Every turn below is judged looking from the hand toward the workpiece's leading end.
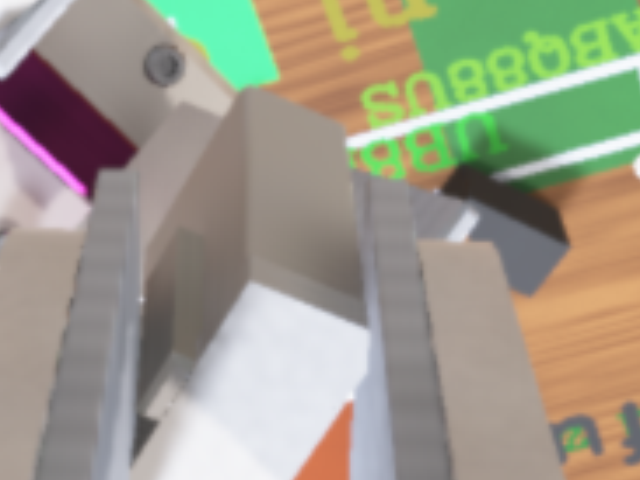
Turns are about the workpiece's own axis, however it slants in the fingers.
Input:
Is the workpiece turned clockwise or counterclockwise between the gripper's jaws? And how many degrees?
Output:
26.0° clockwise
